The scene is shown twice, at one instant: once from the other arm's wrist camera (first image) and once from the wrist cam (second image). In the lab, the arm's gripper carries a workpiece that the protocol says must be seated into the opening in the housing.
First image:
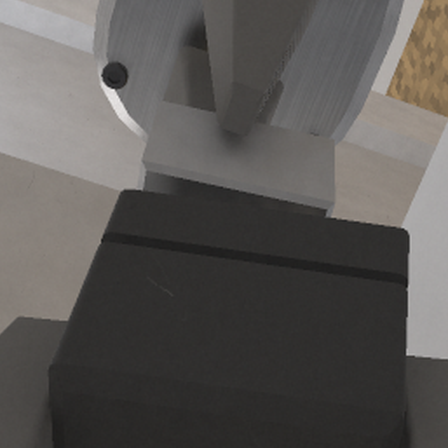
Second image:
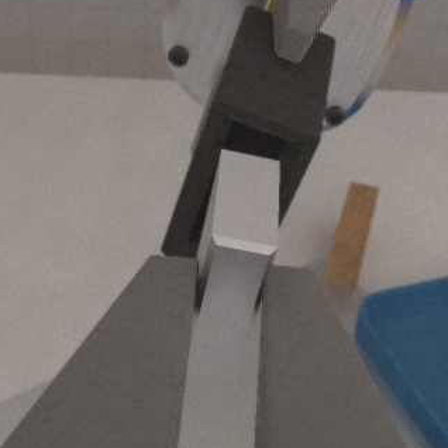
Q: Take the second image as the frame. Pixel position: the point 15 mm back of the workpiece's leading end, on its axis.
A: (227,285)
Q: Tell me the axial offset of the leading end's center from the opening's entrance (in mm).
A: 11
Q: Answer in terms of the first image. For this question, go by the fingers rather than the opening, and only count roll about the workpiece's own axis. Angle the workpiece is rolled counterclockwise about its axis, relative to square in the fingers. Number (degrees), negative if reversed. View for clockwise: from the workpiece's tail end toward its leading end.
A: -7.8
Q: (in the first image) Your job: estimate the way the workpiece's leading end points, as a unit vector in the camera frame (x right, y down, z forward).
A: [-0.04, 0.58, -0.81]
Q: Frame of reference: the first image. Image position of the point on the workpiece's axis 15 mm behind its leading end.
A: (239,163)
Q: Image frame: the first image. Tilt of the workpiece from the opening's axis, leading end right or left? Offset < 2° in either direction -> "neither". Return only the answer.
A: Right
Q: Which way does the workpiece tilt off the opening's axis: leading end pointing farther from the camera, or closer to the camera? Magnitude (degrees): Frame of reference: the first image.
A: 5.7° closer
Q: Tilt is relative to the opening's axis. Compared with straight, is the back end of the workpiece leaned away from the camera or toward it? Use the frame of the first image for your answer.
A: Away from the camera
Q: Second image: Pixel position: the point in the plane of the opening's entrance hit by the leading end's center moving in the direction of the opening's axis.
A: (244,178)
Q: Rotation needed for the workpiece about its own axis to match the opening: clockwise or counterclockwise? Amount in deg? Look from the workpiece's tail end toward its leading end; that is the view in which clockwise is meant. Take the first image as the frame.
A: 6.4° clockwise
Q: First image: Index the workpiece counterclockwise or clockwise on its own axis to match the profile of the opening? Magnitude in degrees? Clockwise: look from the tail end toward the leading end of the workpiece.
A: 6.4° clockwise
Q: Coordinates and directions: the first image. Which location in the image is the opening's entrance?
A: (258,267)
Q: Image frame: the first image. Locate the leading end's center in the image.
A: (232,213)
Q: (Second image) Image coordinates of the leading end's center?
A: (233,221)
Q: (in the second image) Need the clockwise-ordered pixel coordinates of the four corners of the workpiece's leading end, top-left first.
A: (226,152), (272,161), (239,282), (197,274)
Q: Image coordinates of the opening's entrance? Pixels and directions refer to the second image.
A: (234,200)
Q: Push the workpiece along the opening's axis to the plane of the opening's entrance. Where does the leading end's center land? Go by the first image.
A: (219,262)
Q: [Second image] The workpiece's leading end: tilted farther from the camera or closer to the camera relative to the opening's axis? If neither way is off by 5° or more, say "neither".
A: neither
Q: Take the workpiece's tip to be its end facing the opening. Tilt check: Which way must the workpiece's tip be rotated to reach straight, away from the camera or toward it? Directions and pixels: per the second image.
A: The tip must be rotated 3.0° toward the camera.
